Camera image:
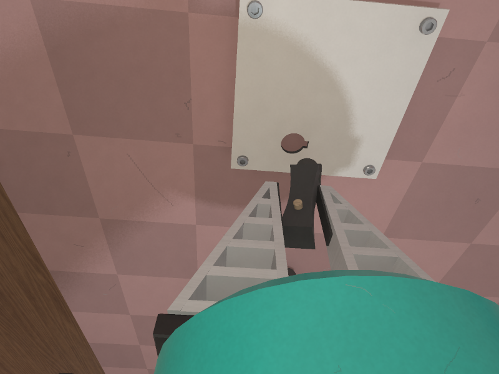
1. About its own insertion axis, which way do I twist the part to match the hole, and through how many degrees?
Clockwise, through 17.5 degrees.

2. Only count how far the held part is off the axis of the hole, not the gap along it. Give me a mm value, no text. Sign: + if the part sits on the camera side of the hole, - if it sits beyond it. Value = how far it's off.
-8

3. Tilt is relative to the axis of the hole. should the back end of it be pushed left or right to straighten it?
right

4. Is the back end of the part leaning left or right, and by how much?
Left, 13.2°

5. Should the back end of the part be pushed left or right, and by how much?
Right, 13.2°

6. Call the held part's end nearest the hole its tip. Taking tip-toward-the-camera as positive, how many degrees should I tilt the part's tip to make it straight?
-3.4 degrees

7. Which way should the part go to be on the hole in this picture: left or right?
left
